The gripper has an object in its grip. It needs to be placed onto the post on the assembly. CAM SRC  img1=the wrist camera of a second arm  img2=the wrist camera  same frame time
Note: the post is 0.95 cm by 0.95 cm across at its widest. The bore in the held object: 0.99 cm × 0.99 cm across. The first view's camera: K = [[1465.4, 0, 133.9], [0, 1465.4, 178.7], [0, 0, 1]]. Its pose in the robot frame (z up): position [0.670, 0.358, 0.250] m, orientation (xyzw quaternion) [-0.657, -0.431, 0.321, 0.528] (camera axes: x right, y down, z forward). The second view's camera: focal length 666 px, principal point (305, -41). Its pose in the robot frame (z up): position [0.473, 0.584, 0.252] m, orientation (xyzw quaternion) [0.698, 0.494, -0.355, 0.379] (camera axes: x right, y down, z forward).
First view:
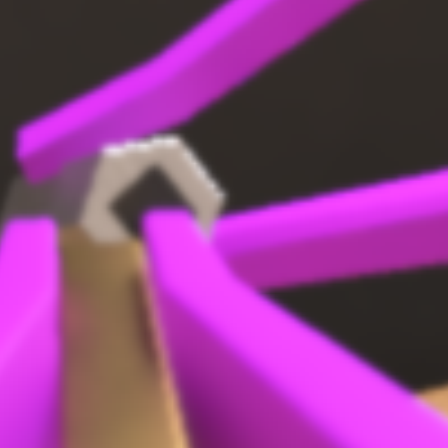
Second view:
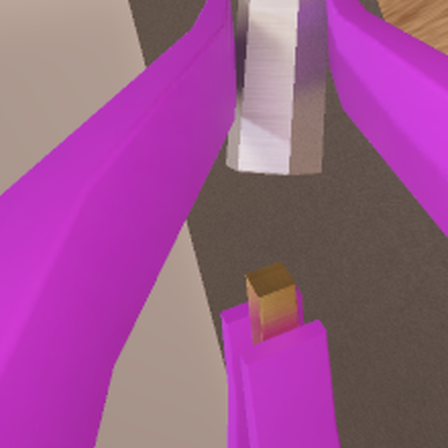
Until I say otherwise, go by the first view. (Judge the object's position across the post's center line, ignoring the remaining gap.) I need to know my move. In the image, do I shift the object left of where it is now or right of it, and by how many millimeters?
Left of it, 8.1 mm
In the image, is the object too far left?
No
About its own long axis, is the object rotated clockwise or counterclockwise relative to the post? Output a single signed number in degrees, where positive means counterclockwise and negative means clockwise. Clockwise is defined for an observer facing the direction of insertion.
-34.6
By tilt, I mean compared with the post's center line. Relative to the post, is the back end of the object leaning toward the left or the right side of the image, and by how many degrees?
Toward the left side, 21.1 degrees
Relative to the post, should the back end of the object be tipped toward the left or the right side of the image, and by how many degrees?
Toward the right side, 21.1 degrees
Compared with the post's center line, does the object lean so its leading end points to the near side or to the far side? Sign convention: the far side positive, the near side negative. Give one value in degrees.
-14.5
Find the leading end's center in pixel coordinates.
(153, 210)
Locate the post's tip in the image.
(100, 282)
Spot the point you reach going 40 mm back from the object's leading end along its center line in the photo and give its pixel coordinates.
(61, 228)
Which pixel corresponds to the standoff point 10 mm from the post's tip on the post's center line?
(97, 258)
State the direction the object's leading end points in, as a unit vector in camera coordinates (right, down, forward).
[0.36, -0.09, -0.93]
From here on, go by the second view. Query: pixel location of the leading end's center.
(273, 169)
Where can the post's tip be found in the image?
(270, 278)
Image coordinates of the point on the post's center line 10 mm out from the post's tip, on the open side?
(266, 241)
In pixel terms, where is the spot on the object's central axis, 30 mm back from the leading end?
(281, 32)
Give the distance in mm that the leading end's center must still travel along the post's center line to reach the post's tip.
32.7 mm
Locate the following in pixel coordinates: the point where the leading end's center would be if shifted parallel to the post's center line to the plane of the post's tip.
(284, 299)
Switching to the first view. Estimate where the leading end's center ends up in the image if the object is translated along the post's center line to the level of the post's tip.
(172, 280)
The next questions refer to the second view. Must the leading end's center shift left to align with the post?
Yes
